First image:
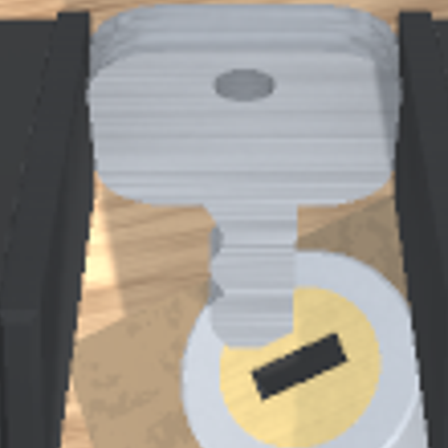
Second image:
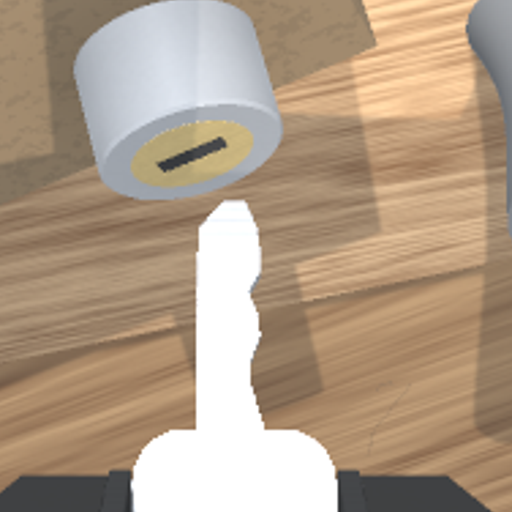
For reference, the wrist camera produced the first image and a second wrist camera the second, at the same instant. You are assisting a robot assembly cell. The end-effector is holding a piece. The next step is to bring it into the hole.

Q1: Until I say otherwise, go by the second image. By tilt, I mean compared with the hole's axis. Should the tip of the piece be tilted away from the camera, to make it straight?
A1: Yes
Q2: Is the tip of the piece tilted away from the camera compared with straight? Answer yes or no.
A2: no
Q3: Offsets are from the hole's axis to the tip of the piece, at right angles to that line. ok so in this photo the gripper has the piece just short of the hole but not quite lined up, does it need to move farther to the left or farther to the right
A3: farther to the left
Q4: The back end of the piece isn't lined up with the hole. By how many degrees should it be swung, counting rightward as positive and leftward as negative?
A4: +15°
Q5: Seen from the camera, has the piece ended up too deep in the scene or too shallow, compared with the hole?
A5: Too deep
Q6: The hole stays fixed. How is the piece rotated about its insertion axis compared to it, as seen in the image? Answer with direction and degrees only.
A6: clockwise 20 degrees
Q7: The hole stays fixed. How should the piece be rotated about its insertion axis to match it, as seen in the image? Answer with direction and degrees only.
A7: counterclockwise 20 degrees
